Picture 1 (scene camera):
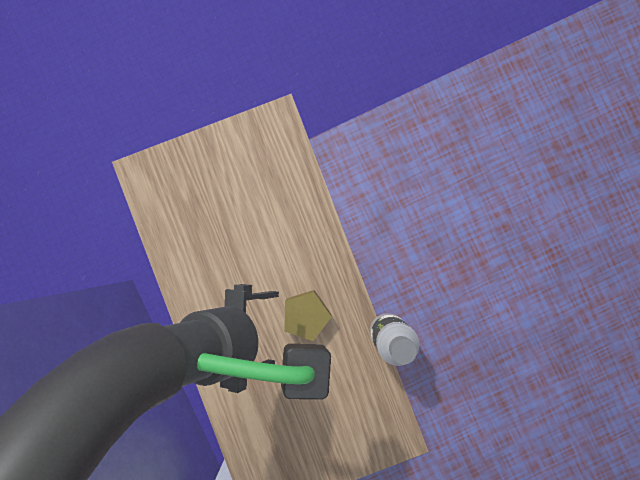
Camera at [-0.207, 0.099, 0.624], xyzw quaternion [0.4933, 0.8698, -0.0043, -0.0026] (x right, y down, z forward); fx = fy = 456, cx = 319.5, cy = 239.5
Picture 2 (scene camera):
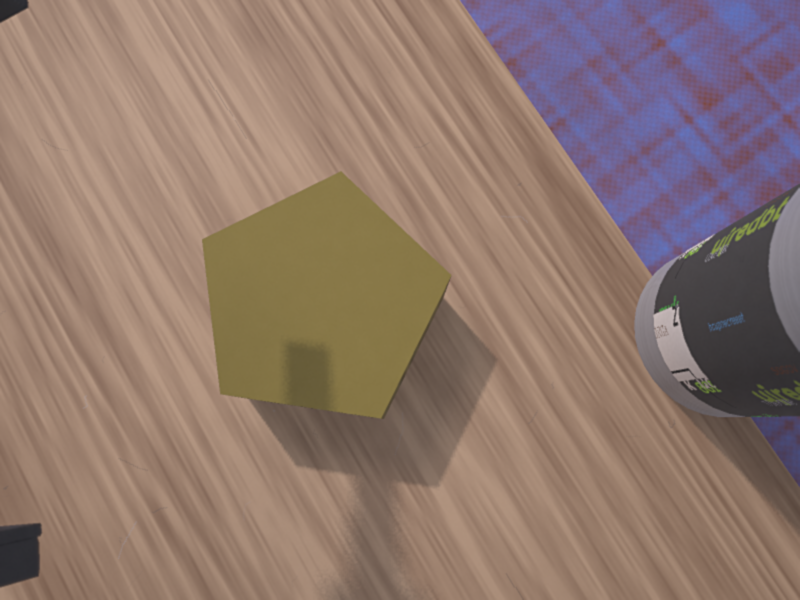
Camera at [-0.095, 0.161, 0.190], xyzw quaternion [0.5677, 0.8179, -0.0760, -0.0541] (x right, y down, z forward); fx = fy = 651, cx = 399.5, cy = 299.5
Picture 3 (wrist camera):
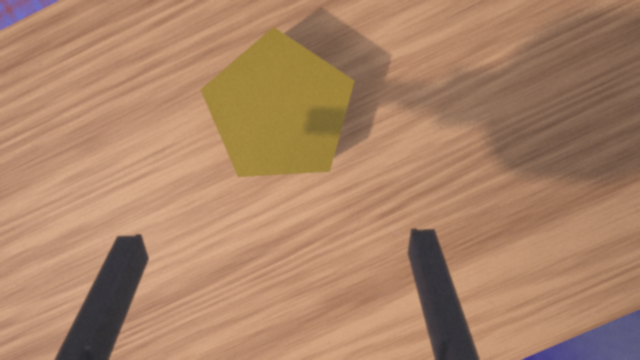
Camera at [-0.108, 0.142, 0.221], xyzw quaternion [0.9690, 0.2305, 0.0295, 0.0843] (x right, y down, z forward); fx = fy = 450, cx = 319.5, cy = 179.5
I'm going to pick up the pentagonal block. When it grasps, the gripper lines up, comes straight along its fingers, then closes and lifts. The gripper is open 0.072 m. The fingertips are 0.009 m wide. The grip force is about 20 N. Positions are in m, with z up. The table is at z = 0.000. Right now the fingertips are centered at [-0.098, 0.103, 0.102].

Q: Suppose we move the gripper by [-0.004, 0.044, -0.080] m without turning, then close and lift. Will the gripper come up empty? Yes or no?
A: Yes

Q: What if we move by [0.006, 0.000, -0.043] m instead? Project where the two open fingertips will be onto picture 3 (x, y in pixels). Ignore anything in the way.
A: [202, 214] and [397, 210]

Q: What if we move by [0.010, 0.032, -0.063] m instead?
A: [256, 138] and [434, 135]
